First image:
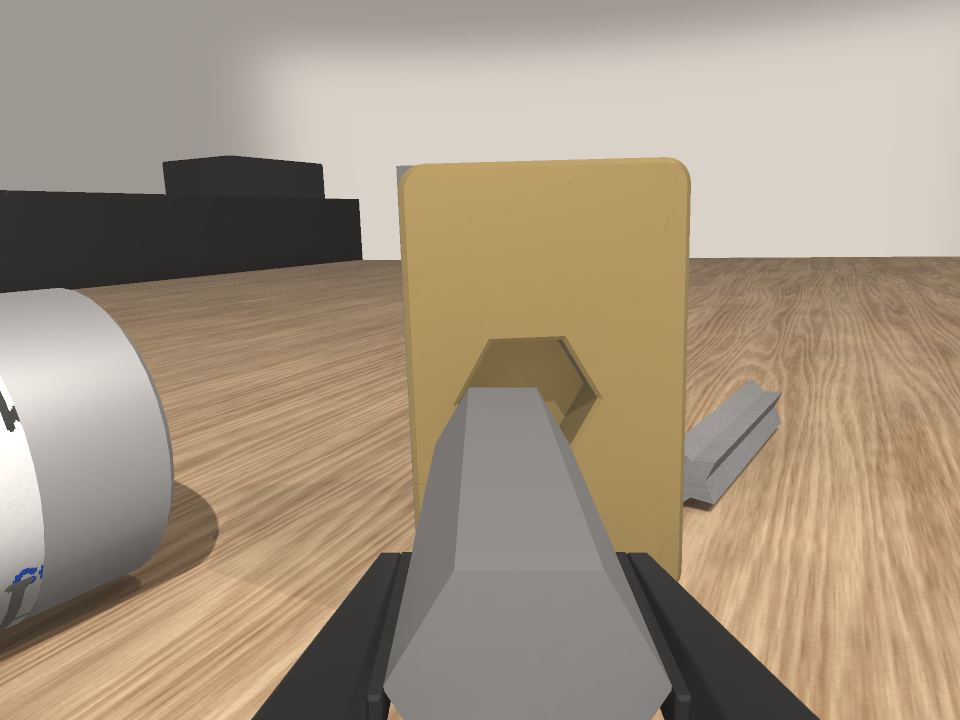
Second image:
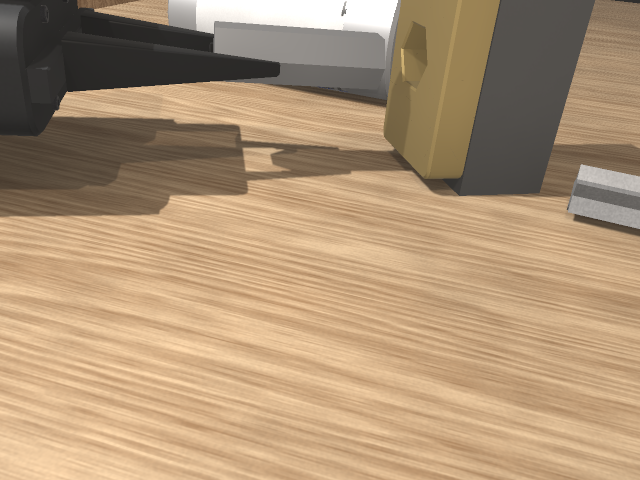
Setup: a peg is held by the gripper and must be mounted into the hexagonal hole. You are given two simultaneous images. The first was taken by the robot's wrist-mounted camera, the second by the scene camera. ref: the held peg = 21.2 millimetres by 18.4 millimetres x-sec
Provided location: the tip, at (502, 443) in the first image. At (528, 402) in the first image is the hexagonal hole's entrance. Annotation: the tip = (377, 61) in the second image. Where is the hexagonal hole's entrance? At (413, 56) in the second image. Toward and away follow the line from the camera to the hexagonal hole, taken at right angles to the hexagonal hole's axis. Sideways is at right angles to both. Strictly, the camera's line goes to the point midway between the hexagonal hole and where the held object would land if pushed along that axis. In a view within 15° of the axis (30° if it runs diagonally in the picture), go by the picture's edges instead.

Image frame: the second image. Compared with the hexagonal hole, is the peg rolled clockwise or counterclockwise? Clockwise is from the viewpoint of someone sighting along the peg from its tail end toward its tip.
Clockwise

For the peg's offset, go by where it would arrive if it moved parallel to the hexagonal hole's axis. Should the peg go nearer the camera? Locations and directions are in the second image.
Yes

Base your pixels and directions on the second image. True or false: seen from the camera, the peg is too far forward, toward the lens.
False

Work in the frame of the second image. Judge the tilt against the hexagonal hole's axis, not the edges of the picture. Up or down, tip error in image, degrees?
Down 2°

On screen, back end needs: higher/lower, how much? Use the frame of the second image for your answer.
Lower, 2°

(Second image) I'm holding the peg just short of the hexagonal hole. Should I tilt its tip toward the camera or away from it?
Away from the camera.

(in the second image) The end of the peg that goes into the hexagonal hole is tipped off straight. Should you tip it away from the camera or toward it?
away

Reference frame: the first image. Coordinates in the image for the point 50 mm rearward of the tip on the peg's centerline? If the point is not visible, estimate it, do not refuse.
(519, 612)

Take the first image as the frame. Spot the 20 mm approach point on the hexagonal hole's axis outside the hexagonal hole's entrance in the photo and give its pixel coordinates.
(545, 436)

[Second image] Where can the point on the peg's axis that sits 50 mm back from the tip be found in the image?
(243, 52)

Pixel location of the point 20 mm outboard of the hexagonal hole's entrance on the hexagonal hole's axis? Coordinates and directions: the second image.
(362, 54)

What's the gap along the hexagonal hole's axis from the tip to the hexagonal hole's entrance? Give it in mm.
11.7 mm

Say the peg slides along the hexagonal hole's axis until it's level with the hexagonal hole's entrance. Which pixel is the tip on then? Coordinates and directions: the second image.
(406, 62)

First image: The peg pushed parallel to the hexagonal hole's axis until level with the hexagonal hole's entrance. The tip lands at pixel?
(496, 423)
